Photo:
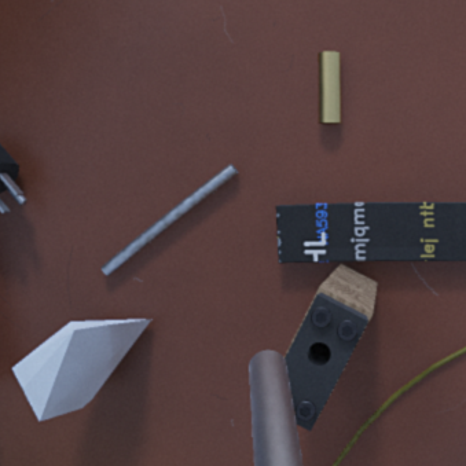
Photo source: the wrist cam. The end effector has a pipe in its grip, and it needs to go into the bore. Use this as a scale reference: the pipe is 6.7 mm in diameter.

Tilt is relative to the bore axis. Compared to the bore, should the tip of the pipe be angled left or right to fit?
Right.
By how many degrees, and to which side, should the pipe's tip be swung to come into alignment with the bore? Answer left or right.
10.6 degrees, right
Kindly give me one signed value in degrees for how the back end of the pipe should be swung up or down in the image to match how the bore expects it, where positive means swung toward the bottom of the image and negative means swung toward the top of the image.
-19.5°
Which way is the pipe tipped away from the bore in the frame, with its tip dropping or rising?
rising
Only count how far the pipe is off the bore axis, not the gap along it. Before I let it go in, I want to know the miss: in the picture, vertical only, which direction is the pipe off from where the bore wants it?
Up
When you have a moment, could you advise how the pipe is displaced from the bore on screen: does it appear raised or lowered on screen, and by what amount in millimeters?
Raised, 7.9 mm
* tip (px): [267, 367]
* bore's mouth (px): [319, 353]
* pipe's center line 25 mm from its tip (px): [276, 449]
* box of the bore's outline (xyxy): [307, 342, 331, 365]
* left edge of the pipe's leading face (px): [248, 368]
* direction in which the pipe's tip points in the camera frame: [-0.04, -0.50, 0.86]
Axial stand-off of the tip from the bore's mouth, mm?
Unclear from nearly end-on: about 64 to 84 mm. A side view would settle it.
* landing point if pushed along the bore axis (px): [305, 327]
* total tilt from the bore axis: 22.4°
